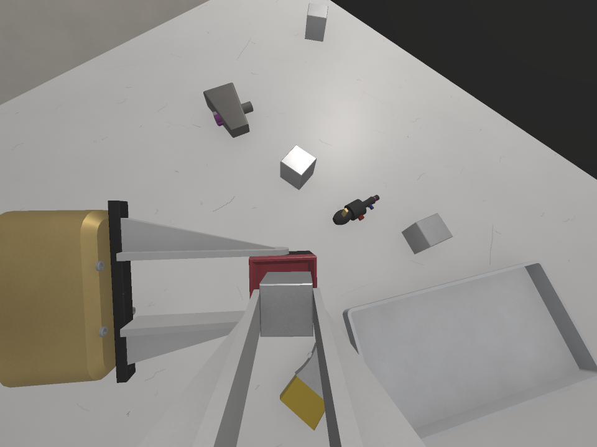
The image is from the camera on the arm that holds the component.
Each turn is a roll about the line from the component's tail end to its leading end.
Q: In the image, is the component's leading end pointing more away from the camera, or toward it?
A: away

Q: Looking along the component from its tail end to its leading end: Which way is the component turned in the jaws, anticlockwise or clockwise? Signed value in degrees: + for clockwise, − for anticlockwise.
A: 0.2
